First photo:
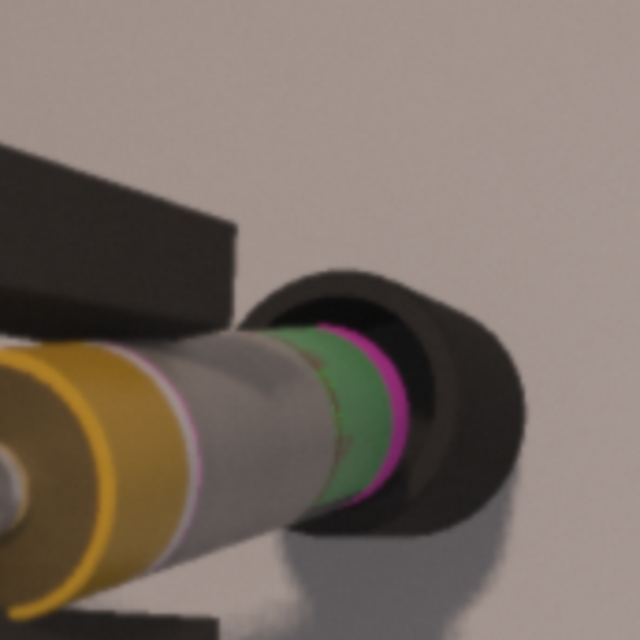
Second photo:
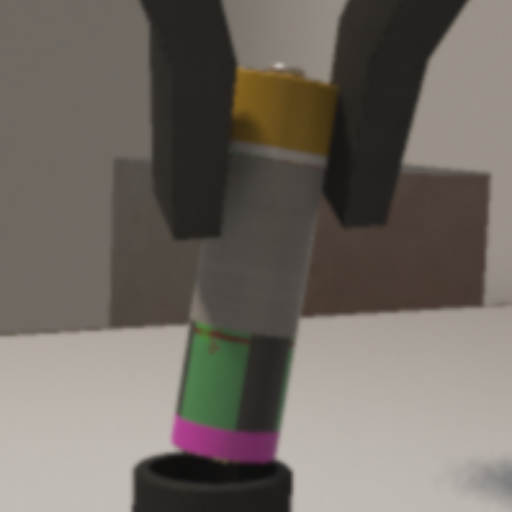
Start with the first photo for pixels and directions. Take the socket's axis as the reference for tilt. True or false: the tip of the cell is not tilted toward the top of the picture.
False

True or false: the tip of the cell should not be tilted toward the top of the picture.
True

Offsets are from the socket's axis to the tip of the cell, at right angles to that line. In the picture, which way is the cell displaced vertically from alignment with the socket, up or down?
Down

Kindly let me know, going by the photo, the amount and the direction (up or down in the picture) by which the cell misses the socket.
Down, 1.2 mm

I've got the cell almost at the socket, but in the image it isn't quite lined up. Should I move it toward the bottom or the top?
top
